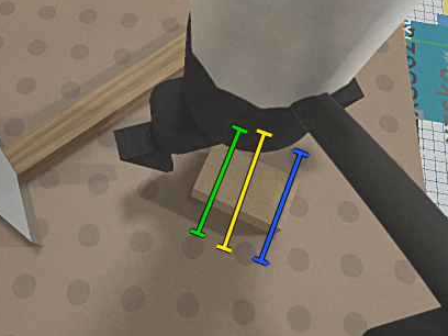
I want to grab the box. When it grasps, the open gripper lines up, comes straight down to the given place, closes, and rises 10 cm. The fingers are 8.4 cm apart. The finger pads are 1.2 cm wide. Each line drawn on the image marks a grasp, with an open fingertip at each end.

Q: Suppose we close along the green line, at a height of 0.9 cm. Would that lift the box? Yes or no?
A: Yes
